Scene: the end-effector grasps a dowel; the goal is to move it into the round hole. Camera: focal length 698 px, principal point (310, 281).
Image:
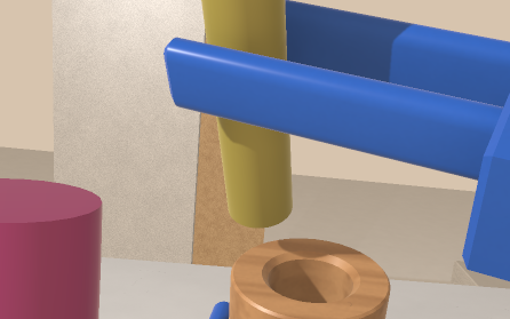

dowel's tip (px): (260, 206)
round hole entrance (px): (311, 275)
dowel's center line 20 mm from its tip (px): (252, 105)
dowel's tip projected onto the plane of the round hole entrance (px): (258, 244)
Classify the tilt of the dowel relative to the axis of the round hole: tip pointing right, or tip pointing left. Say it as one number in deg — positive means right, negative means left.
6
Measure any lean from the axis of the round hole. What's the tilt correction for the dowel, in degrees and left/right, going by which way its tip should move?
6° left
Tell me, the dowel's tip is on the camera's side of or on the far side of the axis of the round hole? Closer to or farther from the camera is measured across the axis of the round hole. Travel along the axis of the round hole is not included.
far side
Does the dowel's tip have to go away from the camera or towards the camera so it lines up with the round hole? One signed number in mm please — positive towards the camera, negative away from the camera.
9
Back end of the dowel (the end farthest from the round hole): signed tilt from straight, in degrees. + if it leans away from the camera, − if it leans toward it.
-16°
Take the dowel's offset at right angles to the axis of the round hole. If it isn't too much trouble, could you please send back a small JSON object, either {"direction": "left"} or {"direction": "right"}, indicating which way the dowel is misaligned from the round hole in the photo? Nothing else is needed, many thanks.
{"direction": "left"}
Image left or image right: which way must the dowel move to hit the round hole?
Image right
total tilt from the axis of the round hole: 17 degrees
